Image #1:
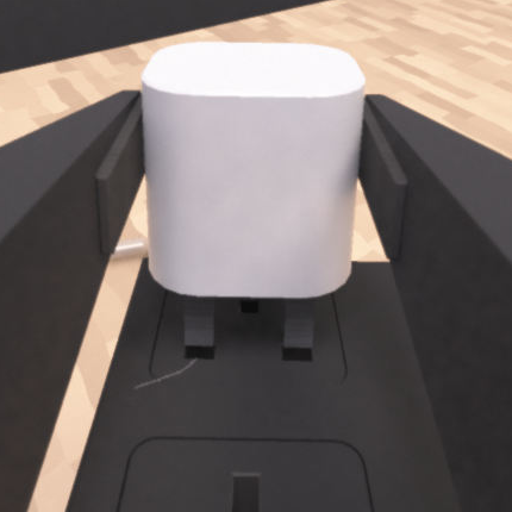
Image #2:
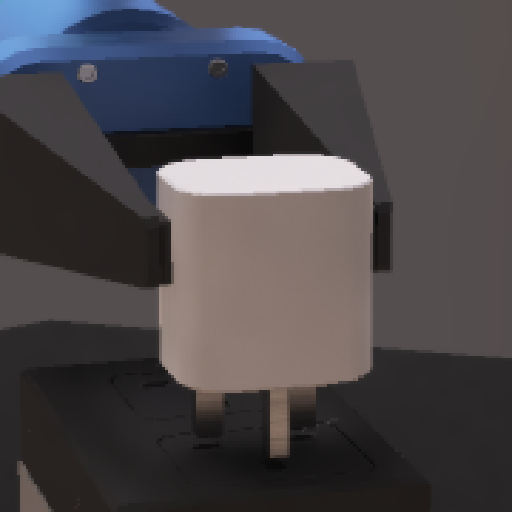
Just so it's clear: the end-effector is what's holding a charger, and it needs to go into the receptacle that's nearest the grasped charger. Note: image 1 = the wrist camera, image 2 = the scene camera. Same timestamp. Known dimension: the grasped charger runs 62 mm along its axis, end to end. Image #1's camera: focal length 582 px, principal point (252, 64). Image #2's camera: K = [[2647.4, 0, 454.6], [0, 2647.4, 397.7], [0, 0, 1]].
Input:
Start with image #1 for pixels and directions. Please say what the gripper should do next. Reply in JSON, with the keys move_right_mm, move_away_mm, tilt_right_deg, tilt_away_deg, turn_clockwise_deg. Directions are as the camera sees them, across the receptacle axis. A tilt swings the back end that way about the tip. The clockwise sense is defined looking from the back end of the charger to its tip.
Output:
{"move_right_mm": 0.0, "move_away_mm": -0.1, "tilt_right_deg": 0, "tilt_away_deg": 0, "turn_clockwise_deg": 0}
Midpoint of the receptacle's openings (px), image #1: (249, 321)
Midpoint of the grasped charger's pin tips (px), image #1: (249, 312)
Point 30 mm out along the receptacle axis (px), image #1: (250, 211)
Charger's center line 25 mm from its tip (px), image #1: (250, 221)
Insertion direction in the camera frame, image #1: [-0.02, 0.96, 0.29]
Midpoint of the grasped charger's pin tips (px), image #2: (265, 443)
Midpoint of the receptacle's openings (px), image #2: (265, 453)
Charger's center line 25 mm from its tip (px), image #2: (265, 337)
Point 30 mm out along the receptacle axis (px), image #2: (264, 326)
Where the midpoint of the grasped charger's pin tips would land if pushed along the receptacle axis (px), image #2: (265, 453)
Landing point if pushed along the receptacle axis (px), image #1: (248, 320)
